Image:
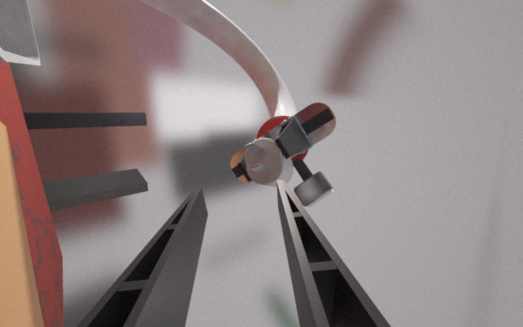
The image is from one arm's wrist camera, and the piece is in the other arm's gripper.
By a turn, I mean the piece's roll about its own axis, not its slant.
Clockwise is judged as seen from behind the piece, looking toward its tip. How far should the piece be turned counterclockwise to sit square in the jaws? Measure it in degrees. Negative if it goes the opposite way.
-15

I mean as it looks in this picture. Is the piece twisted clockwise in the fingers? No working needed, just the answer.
Yes

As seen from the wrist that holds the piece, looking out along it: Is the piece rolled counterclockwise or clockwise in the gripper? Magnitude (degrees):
Counterclockwise, 15°
